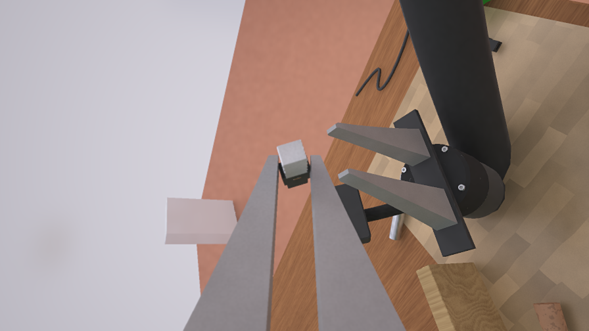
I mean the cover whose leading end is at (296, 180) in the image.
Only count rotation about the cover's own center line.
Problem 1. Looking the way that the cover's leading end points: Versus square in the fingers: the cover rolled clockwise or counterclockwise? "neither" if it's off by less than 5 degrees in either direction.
counterclockwise
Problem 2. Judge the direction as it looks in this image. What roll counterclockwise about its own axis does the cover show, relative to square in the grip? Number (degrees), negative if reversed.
17
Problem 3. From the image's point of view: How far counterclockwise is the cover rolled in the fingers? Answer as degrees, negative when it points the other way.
17
